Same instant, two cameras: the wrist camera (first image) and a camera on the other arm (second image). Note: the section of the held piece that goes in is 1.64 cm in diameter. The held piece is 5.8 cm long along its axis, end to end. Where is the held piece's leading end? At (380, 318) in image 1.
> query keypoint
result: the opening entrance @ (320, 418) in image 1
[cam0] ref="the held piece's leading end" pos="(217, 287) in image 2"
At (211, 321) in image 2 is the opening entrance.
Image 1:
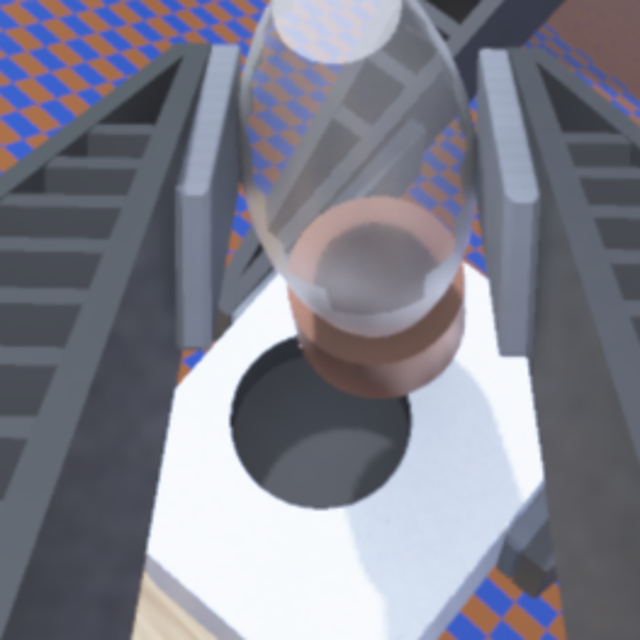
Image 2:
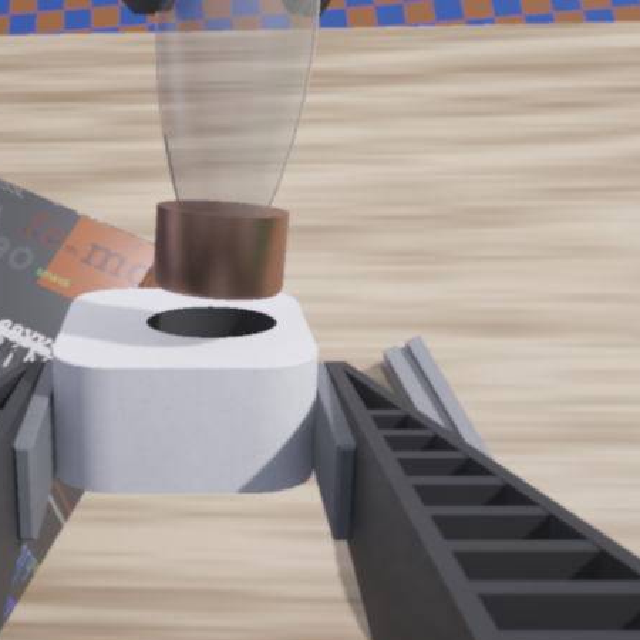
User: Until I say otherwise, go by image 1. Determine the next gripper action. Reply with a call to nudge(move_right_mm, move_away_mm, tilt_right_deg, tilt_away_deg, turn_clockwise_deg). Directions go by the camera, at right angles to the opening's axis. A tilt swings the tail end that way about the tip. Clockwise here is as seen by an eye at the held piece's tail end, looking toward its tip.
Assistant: nudge(-5.7, -7.8, 4, -1, 0)
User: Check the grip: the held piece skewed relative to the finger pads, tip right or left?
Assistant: right
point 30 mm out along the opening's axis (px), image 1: (316, 309)
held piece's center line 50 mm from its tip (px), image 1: (345, 66)
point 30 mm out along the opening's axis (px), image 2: (213, 92)
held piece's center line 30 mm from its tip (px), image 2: (235, 37)
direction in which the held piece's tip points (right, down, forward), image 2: [-0.06, 0.96, 0.27]
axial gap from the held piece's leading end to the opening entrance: 7 mm
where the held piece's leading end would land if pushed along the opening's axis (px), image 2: (216, 340)
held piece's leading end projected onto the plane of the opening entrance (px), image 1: (379, 342)
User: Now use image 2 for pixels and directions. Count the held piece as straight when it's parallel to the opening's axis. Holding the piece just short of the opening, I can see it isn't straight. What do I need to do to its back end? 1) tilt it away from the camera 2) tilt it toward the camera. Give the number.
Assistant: 2
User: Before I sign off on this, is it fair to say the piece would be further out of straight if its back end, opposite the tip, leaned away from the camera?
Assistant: Yes
